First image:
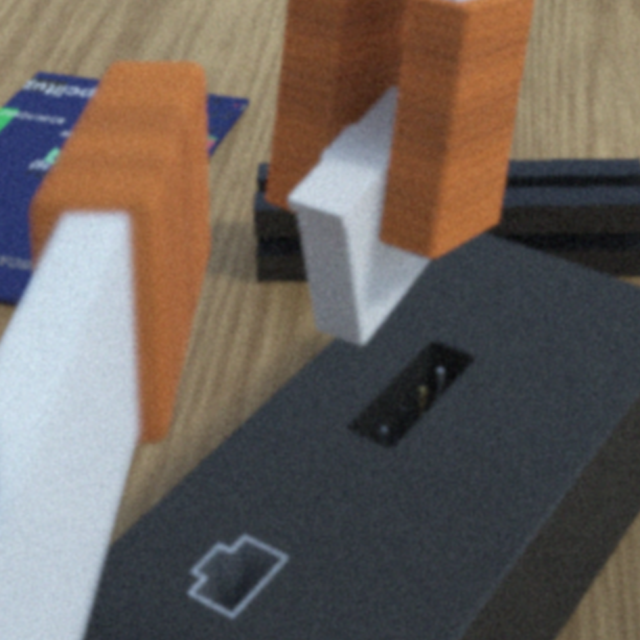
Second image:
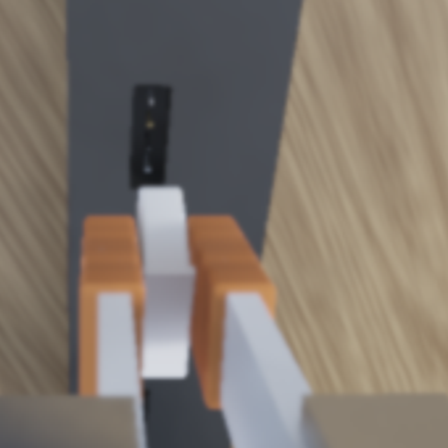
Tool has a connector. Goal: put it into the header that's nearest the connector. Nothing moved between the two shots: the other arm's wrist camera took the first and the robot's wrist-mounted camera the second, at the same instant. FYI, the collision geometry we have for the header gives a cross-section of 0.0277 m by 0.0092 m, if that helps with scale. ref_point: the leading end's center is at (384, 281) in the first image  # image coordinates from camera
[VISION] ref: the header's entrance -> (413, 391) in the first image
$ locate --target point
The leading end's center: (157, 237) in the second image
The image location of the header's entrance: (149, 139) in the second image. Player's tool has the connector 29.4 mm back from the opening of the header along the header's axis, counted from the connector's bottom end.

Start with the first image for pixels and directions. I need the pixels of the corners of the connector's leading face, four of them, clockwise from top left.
(404, 220), (450, 235), (362, 348), (313, 329)
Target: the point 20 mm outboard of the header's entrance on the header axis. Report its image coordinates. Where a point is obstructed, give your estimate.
(413, 296)
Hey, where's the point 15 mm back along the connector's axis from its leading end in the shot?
(376, 207)
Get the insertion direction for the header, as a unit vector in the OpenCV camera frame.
[-0.01, 0.88, 0.48]
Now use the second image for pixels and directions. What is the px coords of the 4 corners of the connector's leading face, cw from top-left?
(139, 187), (180, 187), (173, 282), (136, 282)
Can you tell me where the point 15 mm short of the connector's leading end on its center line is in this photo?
(161, 286)
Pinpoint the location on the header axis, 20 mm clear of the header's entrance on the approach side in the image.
(154, 176)
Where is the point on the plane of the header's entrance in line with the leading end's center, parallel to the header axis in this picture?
(150, 176)
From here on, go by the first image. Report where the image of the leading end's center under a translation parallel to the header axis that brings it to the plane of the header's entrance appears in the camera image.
(385, 427)
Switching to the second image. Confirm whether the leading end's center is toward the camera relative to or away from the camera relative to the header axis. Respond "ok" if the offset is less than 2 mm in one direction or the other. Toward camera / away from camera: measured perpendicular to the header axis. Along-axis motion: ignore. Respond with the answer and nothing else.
Away
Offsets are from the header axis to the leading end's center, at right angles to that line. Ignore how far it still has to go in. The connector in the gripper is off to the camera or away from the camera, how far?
Away from the camera, 9.9 mm.
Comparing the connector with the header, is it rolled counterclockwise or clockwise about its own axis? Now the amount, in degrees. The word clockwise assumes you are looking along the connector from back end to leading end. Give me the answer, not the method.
2 deg counterclockwise
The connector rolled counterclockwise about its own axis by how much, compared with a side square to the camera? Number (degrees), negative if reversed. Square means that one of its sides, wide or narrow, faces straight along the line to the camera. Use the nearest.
-6
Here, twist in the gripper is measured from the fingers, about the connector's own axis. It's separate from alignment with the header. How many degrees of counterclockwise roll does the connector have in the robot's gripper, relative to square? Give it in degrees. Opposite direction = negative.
1
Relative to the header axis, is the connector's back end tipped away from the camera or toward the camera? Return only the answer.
Away
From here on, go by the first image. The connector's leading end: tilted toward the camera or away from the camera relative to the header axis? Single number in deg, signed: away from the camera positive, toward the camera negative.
8
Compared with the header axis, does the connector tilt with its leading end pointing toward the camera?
No
